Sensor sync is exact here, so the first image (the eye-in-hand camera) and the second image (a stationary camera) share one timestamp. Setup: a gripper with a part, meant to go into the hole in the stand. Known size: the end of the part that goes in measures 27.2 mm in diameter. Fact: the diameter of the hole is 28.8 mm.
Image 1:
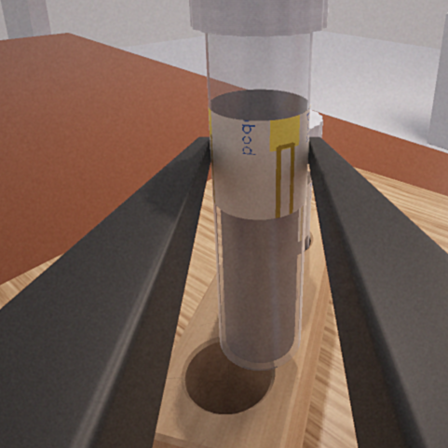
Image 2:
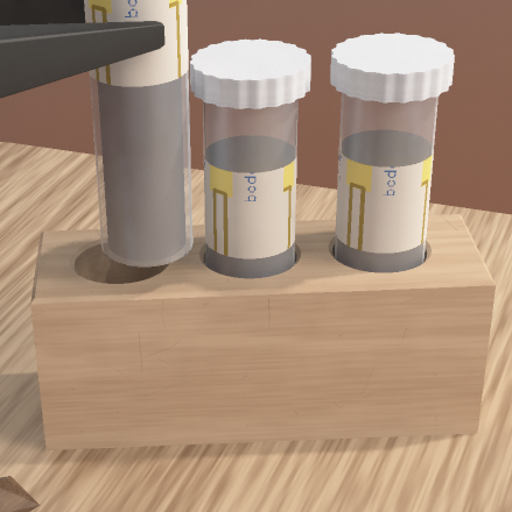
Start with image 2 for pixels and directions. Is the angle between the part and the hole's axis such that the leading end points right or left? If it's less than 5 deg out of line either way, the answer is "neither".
neither
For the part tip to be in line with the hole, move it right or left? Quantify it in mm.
left, 8.2 mm
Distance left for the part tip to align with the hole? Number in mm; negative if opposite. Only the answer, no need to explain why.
8.2
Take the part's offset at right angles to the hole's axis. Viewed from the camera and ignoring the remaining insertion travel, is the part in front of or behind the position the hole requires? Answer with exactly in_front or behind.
in_front
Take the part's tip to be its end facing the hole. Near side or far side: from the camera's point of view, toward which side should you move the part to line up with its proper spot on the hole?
Far side
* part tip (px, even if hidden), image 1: (260, 338)
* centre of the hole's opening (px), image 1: (228, 371)
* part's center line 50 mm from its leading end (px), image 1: (259, 210)
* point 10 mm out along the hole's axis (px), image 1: (227, 349)
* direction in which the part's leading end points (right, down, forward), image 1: [0.00, 0.92, 0.38]
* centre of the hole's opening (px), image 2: (120, 258)
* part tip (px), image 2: (147, 247)
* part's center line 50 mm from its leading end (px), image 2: (139, 87)
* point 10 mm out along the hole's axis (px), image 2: (118, 230)
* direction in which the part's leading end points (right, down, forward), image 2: [0.04, 0.84, 0.54]
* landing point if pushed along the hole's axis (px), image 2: (148, 271)
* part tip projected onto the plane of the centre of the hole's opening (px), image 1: (260, 356)
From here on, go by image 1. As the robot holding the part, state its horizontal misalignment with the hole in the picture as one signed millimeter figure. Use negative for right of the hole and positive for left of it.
-10.8 mm
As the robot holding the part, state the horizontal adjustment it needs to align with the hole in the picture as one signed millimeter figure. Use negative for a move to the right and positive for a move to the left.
+10.8 mm
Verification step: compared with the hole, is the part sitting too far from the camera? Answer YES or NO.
YES
